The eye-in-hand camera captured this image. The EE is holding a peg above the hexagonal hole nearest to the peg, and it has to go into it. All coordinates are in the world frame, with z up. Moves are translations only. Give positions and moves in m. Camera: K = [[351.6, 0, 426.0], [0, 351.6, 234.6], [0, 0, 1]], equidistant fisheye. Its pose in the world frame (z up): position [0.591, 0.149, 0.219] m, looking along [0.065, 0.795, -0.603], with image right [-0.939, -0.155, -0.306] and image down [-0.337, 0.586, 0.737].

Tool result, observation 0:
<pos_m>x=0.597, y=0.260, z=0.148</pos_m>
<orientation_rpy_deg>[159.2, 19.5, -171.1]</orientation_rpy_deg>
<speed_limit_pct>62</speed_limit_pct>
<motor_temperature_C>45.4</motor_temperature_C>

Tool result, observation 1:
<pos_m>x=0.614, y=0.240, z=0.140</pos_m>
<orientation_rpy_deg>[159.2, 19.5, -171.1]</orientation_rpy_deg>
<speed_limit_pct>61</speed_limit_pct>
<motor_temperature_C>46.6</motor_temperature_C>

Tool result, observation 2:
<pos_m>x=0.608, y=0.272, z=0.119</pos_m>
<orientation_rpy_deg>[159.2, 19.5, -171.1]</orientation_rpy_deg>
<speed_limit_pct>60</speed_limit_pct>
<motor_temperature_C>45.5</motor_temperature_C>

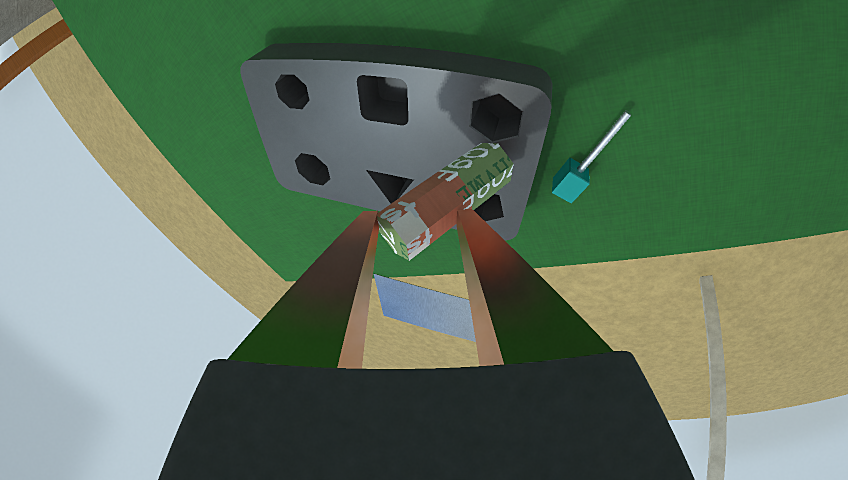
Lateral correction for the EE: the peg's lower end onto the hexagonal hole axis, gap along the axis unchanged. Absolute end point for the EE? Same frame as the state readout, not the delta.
x=0.615, y=0.253, z=0.119
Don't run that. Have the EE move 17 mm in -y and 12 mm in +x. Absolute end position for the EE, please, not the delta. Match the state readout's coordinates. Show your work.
Now at x=0.608, y=0.272, z=0.119
Move by x=0.012, y=-0.017, z=0.000
x: 0.608 + 0.012 = 0.620
y: 0.272 - 0.017 = 0.255
z: 0.119 + 0.000 = 0.119
So: x=0.620, y=0.255, z=0.119
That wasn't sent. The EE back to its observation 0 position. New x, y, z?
x=0.597, y=0.260, z=0.148
